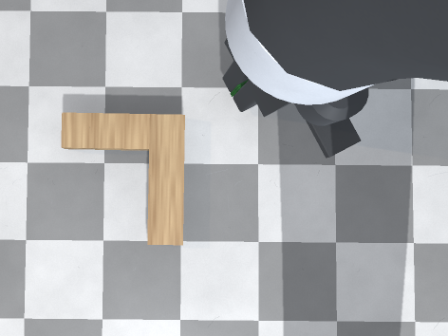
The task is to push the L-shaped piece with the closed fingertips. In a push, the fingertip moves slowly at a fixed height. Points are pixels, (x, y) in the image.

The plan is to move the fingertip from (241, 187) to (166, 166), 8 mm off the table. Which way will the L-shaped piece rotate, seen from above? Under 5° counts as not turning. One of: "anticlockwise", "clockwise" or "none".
none
